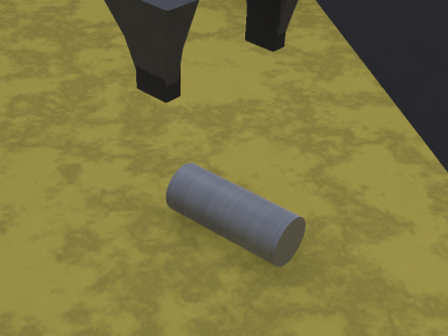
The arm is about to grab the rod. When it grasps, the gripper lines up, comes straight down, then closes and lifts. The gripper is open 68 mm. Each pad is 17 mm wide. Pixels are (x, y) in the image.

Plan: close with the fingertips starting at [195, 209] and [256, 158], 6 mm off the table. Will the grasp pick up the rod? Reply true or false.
false
